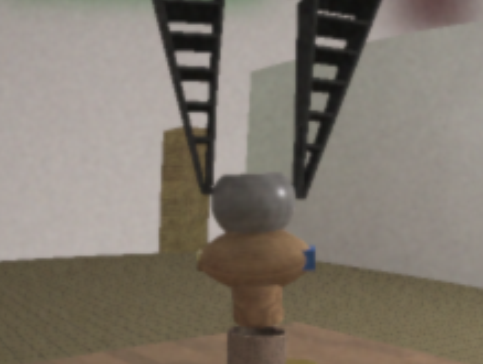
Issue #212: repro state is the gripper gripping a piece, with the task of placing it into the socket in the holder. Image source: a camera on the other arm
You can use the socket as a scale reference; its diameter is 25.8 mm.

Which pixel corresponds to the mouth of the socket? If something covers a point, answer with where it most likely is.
(257, 330)

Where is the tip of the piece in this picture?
(258, 320)

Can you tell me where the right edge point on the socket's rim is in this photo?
(282, 331)

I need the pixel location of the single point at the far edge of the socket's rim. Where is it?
(258, 325)

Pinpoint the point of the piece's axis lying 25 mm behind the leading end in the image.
(256, 272)

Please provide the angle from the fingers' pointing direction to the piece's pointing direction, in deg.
7

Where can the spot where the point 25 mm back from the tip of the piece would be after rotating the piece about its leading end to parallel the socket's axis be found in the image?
(260, 271)

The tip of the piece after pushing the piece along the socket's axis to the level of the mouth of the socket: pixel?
(257, 330)

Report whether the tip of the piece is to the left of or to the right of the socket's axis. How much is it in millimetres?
0 mm

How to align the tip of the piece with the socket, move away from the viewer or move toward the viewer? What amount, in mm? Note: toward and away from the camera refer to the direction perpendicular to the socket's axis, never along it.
Can't tell exactly from this view: probably between 17 mm toward and 5 mm away. I'd look again from closer, or from another side.

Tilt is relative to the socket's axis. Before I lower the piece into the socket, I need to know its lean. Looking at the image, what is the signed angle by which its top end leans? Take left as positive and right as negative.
5°
